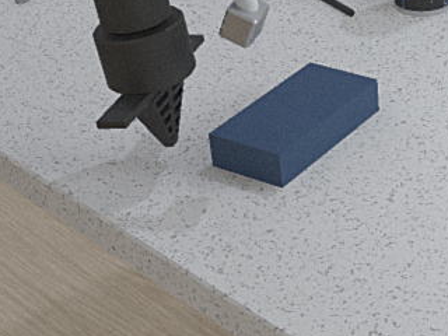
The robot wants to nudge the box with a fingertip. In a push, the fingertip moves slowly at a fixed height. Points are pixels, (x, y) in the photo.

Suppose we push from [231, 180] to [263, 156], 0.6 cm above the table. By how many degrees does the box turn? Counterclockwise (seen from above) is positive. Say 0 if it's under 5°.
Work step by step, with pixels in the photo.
In the photo, it goes mostly right.
The center of mass is at [297, 121]. Projected to the push's height, it's at [297, 130].
The push's line passes through the center of mass.
Pushing right, through the center of mass, slides it with almost no turn.
Answer: 0
